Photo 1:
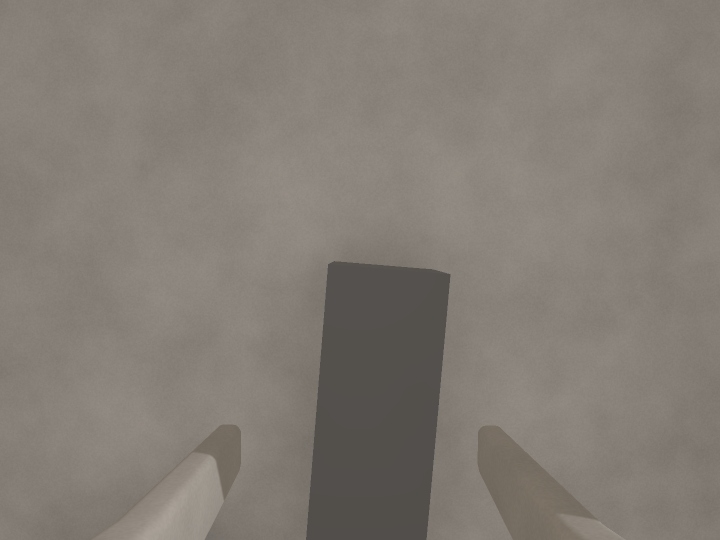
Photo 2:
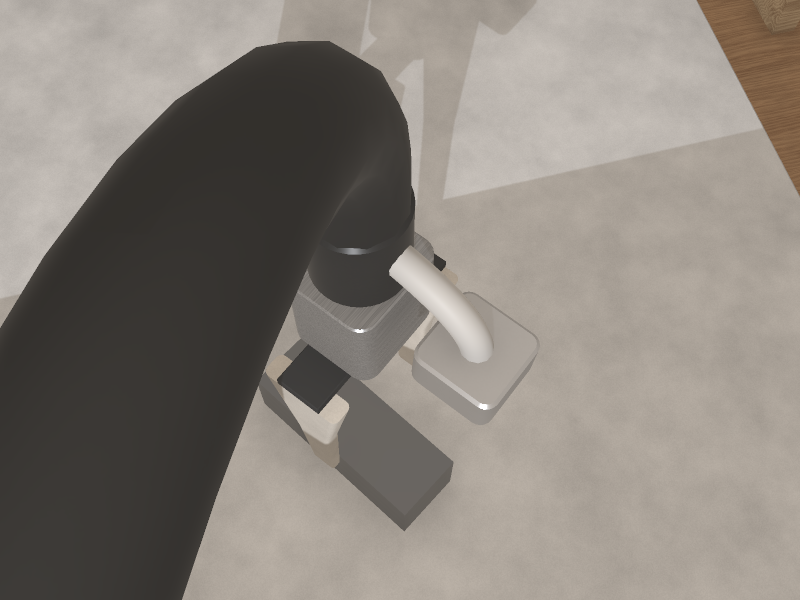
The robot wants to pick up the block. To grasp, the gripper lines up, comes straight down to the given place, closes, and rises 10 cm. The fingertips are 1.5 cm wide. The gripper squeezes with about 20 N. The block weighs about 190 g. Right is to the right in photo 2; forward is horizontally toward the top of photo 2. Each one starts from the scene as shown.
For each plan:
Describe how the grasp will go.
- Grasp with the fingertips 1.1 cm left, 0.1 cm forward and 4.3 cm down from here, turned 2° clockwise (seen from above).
It's held firmly, and lifts cleanly.
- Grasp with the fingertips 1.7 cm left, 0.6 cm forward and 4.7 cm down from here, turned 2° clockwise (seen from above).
It's held firmly, and lifts cleanly.
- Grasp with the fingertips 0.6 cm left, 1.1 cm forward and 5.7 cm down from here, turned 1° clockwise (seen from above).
It's held firmly, and lifts cleanly.
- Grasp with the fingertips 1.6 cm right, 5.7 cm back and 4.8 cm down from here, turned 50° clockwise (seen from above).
A finger catches its edge, and pushes it aside.
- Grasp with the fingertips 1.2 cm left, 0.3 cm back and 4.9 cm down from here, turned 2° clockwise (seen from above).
It's held firmly, and lifts cleanly.
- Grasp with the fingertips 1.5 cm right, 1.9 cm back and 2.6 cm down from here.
The fingers miss it, and close on air.
